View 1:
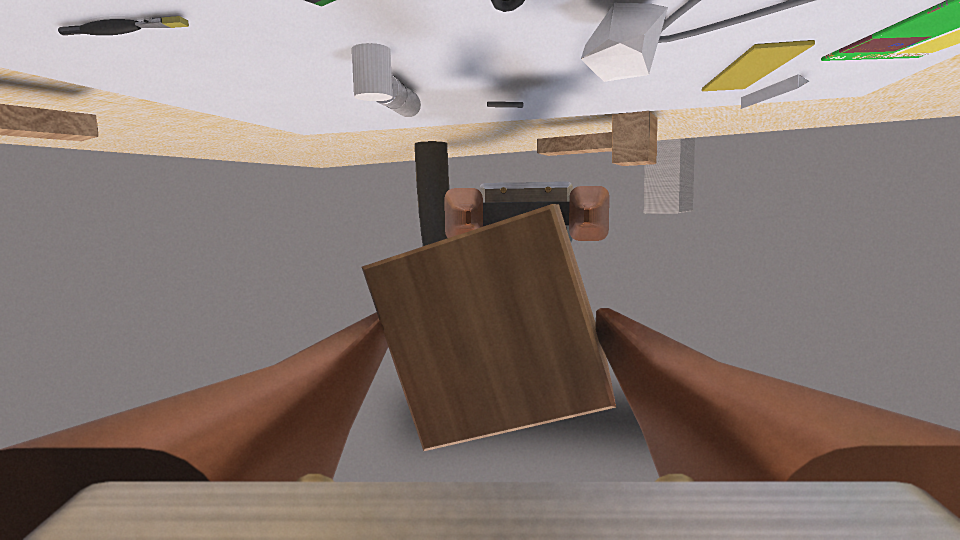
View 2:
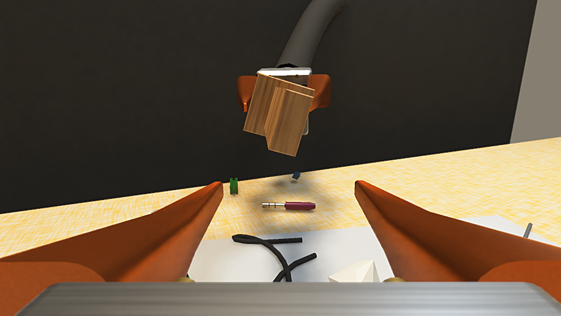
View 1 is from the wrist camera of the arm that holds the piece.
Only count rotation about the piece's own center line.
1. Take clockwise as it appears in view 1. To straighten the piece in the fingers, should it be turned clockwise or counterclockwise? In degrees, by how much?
clockwise, 17.3 degrees
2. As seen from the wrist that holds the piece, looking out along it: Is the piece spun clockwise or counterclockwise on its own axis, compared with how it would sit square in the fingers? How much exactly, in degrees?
counterclockwise, 17.3 degrees
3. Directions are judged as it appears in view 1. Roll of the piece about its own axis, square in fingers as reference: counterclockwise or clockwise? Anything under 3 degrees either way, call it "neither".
counterclockwise
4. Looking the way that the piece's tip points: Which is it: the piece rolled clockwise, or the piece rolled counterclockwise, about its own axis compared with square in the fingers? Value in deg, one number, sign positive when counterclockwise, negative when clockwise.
17.3
